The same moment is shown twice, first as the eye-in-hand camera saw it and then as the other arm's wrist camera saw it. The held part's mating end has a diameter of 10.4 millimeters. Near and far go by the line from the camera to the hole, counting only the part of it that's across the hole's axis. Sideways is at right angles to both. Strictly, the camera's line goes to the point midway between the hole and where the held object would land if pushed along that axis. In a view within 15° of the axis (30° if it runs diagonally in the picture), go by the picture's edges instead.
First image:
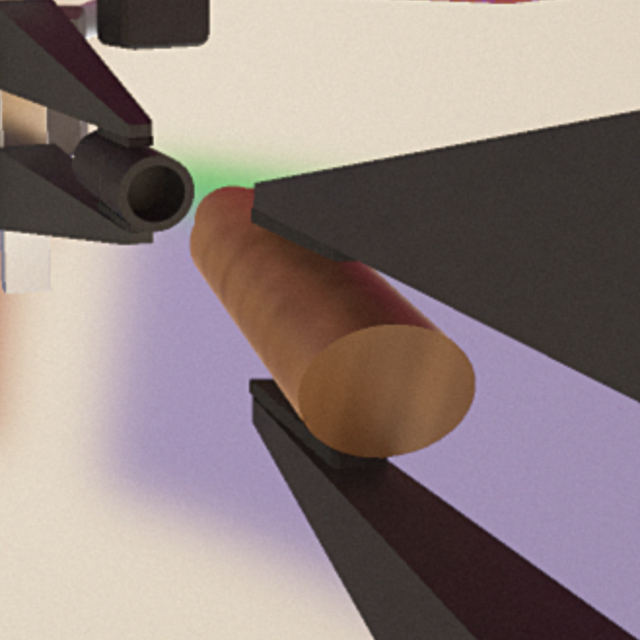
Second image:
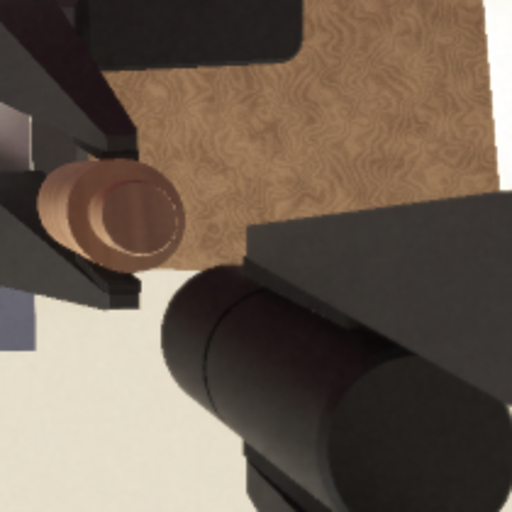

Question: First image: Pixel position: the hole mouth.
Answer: (156, 194)
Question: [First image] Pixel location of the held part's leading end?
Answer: (229, 215)
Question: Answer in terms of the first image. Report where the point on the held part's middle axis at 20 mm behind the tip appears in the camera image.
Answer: (303, 299)
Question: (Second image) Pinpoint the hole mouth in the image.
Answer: (233, 338)
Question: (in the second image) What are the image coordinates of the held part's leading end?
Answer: (139, 218)
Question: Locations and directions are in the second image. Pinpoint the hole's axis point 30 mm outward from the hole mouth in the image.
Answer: (108, 262)
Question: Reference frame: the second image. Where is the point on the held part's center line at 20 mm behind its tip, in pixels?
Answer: (103, 210)
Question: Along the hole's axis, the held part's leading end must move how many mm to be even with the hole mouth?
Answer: 28.1 mm
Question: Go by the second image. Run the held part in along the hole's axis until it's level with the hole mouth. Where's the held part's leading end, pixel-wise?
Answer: (266, 273)
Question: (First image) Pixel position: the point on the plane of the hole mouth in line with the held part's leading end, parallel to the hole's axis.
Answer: (139, 162)
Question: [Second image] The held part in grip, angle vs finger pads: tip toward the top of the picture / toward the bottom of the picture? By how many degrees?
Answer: up, 14 deg
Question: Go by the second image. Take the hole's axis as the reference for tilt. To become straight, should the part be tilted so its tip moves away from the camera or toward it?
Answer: It should be tilted so its tip moves away from the camera.
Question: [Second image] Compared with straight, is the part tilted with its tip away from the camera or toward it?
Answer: It's tilted with its tip toward the camera.
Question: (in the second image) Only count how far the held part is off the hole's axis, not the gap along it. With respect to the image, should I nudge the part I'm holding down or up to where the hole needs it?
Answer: down
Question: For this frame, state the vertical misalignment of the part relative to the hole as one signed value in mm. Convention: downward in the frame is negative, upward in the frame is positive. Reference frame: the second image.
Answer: +7.6 mm
